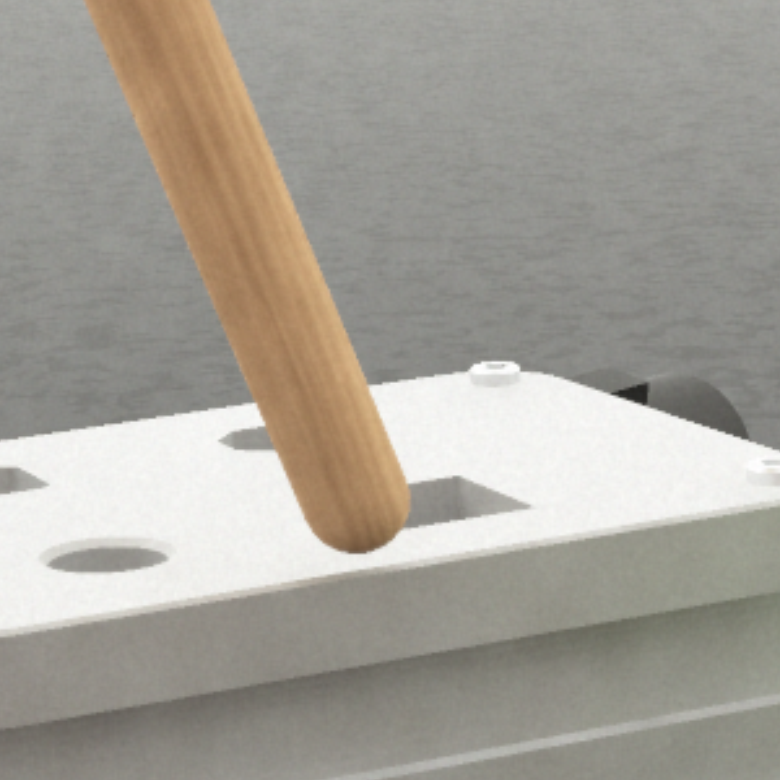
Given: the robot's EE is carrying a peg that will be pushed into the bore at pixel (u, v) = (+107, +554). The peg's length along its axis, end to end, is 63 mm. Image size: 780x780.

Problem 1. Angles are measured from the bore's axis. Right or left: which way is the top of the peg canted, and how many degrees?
Left, 19 degrees
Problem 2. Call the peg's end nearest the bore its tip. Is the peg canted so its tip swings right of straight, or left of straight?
Right
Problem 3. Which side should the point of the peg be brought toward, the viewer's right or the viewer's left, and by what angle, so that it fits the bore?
The viewer's left, 19°
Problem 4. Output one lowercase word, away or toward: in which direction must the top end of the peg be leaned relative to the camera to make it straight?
away
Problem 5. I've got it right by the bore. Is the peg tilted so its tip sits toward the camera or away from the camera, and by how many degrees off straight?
Tip away from the camera, 9°
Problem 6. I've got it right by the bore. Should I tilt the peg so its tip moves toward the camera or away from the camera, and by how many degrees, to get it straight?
Tip toward the camera, 9°
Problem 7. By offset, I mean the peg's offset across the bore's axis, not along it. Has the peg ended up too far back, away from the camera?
No
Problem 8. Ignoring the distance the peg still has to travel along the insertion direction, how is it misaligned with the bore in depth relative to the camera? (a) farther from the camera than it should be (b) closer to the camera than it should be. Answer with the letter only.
b
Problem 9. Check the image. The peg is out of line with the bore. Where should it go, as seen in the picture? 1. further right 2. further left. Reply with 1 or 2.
2
